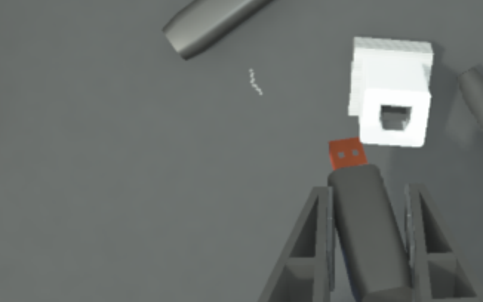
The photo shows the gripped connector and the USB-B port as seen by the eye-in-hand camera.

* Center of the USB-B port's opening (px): [394, 118]
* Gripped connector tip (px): [344, 148]
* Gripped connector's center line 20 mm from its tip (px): [360, 206]
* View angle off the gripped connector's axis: 45°
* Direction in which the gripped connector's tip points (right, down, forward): [-0.19, -0.68, 0.71]
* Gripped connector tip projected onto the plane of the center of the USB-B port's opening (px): [344, 125]

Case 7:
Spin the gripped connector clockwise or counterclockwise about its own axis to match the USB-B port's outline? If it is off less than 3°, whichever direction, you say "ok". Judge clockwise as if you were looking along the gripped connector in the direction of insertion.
Clockwise

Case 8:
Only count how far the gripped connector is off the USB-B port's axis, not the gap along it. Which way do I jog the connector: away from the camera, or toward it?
toward

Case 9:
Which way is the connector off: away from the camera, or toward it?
away

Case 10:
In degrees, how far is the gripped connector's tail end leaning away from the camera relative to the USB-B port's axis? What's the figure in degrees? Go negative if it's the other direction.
14

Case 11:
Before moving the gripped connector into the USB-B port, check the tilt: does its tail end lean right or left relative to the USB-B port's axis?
Right

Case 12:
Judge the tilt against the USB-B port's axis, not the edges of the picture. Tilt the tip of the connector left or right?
Right
